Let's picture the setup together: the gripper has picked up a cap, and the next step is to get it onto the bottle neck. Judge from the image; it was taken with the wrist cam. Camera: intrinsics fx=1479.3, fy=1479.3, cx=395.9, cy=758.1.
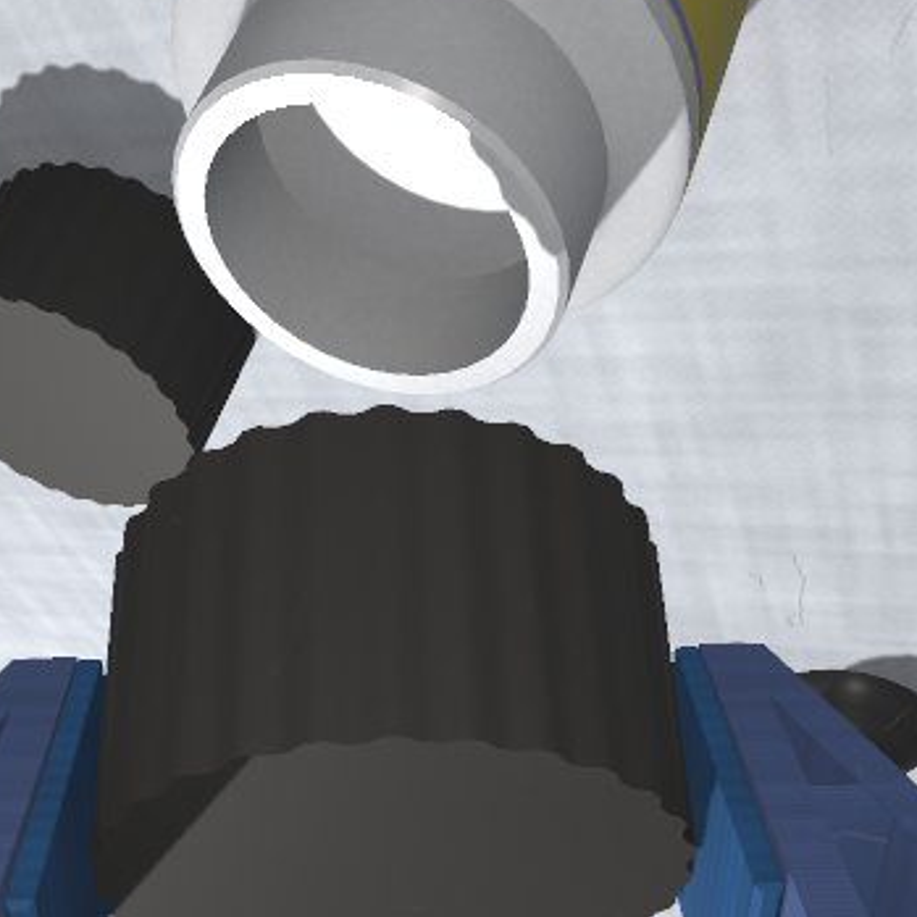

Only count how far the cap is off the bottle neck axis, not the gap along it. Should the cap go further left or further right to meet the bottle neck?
left
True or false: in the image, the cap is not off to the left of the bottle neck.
True
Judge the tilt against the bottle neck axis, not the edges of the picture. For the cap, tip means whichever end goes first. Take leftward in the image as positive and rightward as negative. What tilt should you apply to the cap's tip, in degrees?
-18°
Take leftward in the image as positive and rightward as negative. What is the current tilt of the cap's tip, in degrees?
18°
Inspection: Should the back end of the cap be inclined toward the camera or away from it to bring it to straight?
The back end should be inclined 7° away from the camera.
